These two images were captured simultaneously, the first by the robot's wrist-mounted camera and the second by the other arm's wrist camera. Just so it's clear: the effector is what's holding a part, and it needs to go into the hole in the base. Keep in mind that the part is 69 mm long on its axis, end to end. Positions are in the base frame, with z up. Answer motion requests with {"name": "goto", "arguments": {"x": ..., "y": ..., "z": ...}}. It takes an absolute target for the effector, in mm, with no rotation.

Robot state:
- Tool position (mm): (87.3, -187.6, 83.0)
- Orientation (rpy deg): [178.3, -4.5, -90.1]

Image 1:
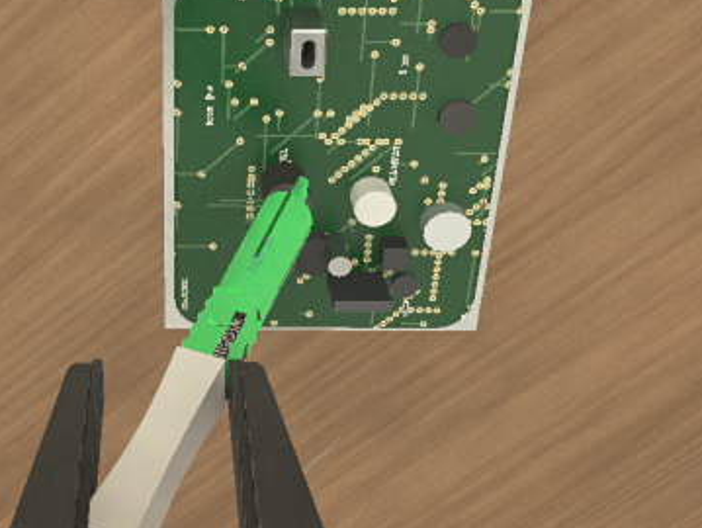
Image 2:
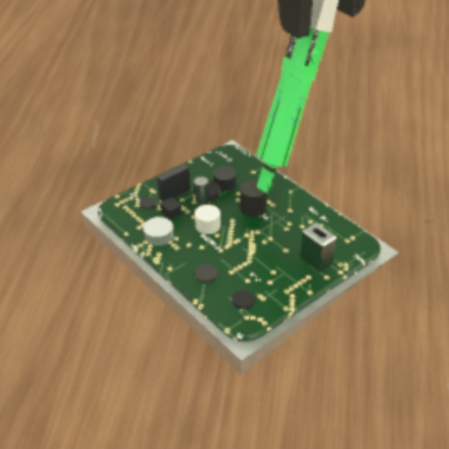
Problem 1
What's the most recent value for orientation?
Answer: [178.3, -4.5, -90.1]
